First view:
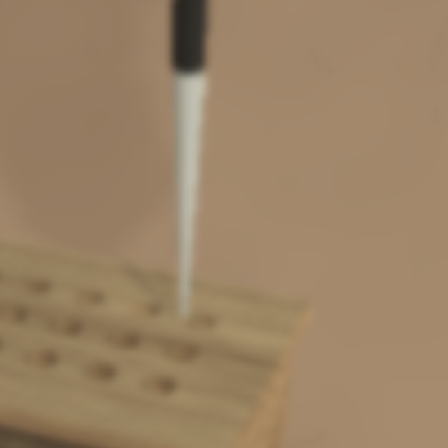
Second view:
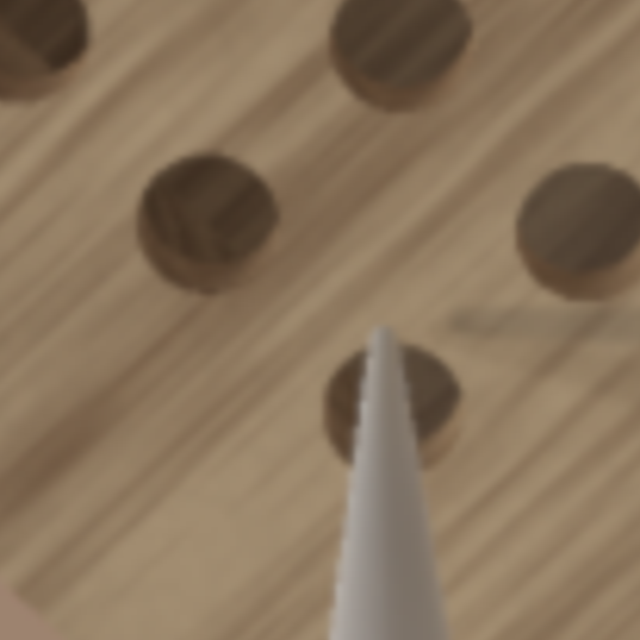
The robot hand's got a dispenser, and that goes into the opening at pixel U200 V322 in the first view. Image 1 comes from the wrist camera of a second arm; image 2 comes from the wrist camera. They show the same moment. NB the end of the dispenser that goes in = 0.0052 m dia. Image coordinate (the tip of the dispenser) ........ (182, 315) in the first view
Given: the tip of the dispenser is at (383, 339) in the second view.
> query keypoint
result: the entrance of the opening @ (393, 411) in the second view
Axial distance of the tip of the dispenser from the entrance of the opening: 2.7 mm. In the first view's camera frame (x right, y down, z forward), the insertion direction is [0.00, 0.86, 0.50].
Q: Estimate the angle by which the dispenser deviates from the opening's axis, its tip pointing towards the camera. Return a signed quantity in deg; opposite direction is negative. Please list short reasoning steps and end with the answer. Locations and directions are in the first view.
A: If it were straight, the dispenser would be seen about 58° from end-on
It's seen about 59° from end-on
Its tail end leans 59 - 58 = 1° further from the camera, so its tip points nearer to the camera
Answer: 1
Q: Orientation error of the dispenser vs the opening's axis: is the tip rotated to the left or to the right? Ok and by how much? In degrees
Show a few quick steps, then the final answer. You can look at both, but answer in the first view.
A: Tip at (182, 315)
50 mm back along its center line: (188, 46)
If it were straight, that would be at (191, 48)
The difference has a component of 3.1 px to the left
At about 6.27 px/mm, that's 3.1 / 6.27 = 0.5 mm
Its tail end leans asin(0.5 / 50) = 1° that way, so its tip points to the right
Answer: Right, 1°
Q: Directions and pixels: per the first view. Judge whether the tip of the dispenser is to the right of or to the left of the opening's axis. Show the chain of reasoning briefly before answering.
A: Tip at (182, 315), opening at (200, 322)
Gap along the axis ≈ 2.7 mm
Pushed straight in, it lands at (182, 328)
Its miss has a component of 18.3 px to the left
Scale that way ≈ 5.68 px/mm
Offset = 18.3 / 5.68 = 3.2 mm
Answer: Left
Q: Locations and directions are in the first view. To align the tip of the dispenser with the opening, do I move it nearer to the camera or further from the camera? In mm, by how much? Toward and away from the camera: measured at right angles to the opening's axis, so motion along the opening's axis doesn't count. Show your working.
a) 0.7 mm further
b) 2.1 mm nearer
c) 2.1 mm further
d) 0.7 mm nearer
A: The first view: tip at (182, 315), opening at (200, 322)
The second view: tip at (383, 339), opening at (393, 411)
Let g be the gap along the axis, d the offset away from the first view's camera, and s the offset to the right in the first view
s ≈ -3.2 mm
In the first view it looks 1.1 mm out along the axis: 0.85 g + 0.53 d = 1.1
In the second view it looks -0.4 mm across the axis (right is positive): 0.89 d - 0.45 s = -0.4
Solving: g = 2.6 mm, d = -2.1 mm
Answer: c
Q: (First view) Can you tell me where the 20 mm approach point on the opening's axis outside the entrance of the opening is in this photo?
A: (205, 222)
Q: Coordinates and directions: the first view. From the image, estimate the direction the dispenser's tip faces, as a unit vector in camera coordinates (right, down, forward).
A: [0.01, 0.87, 0.49]
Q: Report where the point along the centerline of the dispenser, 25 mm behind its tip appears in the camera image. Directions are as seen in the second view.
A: (388, 578)
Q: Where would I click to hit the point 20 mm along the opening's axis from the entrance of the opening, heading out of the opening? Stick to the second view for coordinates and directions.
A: (388, 602)
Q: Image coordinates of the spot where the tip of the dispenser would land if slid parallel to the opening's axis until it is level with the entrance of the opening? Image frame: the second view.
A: (384, 318)
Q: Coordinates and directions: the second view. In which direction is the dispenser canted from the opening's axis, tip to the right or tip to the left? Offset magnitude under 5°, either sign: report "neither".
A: neither
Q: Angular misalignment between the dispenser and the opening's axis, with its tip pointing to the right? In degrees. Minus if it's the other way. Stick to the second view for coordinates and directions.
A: -1
